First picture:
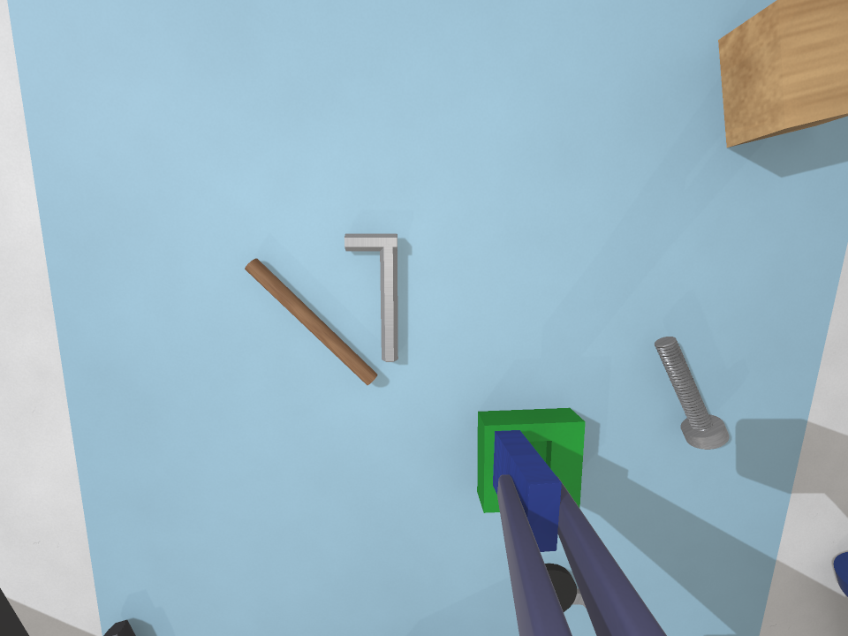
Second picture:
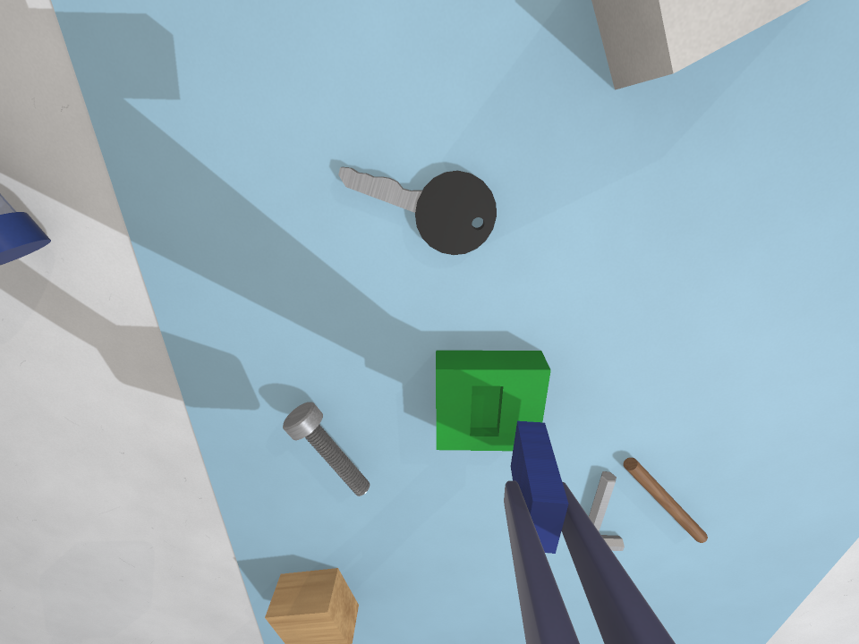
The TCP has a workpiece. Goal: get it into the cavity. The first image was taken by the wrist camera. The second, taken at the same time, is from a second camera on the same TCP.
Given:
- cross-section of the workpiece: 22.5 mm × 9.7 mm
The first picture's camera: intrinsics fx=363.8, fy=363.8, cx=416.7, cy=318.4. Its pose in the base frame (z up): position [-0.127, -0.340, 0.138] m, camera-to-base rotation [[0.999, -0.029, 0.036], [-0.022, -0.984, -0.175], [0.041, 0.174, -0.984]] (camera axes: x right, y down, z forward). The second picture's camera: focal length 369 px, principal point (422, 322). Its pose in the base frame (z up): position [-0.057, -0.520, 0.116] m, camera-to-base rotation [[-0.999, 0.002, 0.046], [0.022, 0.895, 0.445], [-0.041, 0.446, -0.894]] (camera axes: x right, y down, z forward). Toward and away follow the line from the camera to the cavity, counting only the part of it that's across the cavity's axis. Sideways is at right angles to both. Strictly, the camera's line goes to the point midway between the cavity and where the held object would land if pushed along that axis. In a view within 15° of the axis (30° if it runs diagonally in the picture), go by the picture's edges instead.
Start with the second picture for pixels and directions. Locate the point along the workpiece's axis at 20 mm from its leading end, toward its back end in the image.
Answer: (536, 491)
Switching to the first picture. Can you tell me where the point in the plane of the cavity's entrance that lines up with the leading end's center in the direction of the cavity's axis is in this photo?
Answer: (501, 448)
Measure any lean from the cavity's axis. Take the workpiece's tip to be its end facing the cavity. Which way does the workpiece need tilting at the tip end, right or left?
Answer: Right
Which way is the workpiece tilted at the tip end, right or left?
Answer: Left
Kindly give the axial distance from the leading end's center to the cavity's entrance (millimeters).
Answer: 6.9
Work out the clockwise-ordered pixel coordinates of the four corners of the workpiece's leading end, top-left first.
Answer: (494, 431), (519, 429), (517, 484), (492, 485)
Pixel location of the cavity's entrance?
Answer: (537, 468)
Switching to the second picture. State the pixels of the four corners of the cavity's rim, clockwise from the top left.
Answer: (472, 386), (503, 386), (498, 436), (469, 436)
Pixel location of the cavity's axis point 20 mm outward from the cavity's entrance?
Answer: (492, 452)
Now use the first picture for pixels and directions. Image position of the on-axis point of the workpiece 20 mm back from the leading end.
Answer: (526, 491)
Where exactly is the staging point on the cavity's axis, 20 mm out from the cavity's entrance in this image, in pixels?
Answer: (557, 501)
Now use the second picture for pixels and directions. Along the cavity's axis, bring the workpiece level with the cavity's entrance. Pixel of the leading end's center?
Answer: (523, 431)
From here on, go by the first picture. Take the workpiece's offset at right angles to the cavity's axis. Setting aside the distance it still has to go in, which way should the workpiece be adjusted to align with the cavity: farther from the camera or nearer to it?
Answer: Farther
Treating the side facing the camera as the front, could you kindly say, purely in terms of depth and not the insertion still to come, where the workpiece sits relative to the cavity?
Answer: In front of it
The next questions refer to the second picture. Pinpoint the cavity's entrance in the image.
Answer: (485, 412)
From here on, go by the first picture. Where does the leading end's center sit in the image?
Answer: (506, 458)
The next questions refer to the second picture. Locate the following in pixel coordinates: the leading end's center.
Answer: (527, 445)
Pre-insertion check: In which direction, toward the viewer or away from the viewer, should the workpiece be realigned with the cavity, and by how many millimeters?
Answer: Toward the viewer, 12.9 mm
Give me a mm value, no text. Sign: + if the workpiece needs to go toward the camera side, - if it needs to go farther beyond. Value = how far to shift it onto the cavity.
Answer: 12.9
